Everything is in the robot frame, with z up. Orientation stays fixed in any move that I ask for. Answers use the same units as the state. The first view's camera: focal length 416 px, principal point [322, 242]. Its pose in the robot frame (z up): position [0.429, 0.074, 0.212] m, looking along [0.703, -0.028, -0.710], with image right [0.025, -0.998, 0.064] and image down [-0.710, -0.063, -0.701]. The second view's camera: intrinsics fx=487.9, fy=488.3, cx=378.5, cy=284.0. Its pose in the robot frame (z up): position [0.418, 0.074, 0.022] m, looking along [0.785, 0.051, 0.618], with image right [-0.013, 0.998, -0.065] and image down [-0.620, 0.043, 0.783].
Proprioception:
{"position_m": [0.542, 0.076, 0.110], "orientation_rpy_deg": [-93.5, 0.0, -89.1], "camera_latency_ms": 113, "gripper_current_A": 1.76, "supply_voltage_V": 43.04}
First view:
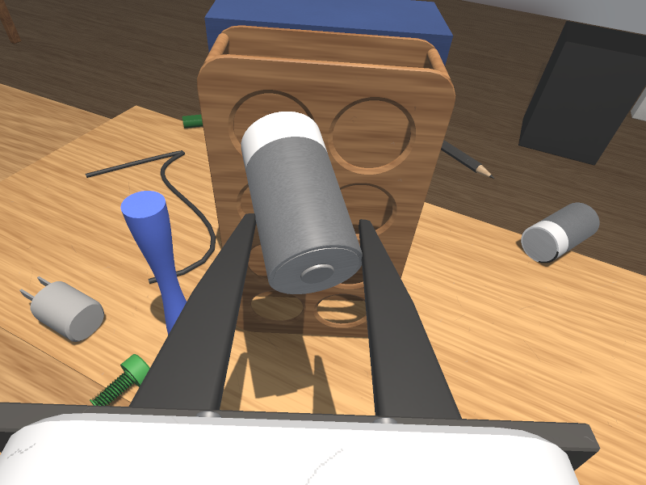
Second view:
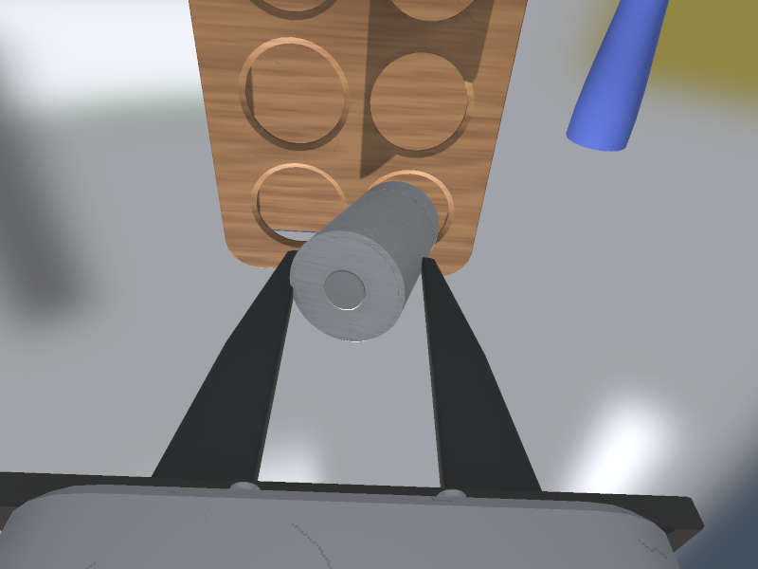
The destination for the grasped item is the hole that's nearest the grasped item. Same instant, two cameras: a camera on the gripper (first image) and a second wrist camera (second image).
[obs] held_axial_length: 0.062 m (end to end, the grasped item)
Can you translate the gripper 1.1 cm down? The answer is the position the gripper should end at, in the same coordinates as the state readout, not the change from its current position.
[0.542, 0.076, 0.099]

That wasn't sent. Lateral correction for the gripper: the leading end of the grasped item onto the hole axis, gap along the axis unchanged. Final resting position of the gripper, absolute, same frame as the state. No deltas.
[0.542, 0.080, 0.110]

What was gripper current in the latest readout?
1.76 A
